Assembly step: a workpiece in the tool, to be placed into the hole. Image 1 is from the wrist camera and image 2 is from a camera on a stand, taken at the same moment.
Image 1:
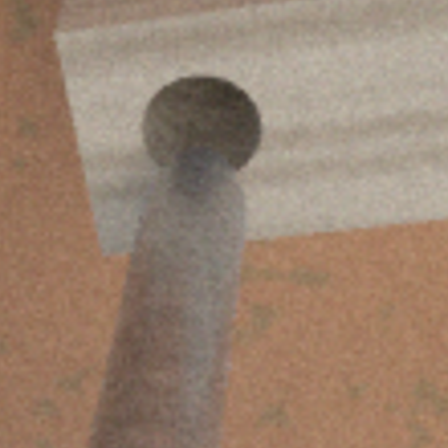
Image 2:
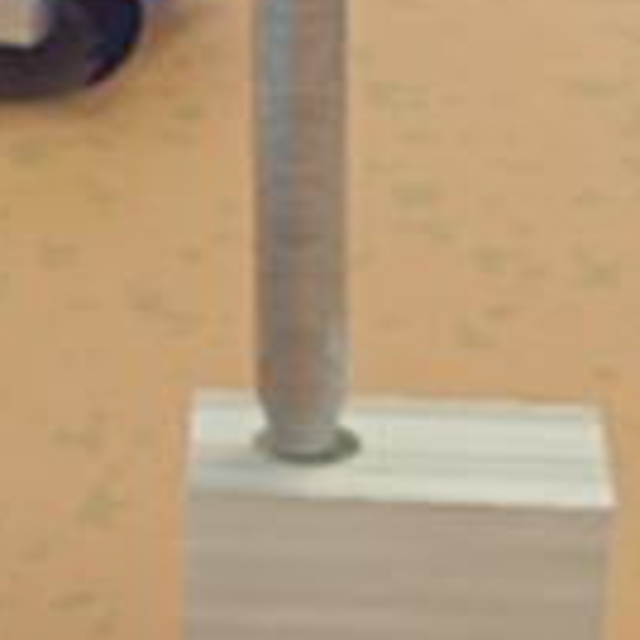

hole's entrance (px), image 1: [201, 129]
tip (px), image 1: [200, 176]
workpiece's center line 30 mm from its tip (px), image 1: [167, 368]
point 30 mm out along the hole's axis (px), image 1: [188, 310]
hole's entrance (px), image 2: [307, 442]
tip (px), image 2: [301, 440]
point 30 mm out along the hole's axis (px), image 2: [321, 160]
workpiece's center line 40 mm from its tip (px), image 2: [299, 56]
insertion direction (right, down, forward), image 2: [-0.06, 0.95, 0.31]
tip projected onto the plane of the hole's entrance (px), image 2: [301, 458]
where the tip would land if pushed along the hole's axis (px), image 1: [201, 166]
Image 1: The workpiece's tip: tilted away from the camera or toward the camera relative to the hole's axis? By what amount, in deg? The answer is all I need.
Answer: toward, 1°
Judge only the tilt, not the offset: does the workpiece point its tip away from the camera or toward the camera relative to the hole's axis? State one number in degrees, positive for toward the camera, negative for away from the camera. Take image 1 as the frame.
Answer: 1
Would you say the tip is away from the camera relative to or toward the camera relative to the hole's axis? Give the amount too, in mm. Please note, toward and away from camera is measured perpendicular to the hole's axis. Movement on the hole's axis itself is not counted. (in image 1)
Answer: away, 3.9 mm
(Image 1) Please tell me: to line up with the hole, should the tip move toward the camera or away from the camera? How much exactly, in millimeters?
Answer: toward, 3.9 mm
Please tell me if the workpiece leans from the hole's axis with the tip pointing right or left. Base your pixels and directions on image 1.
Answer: right
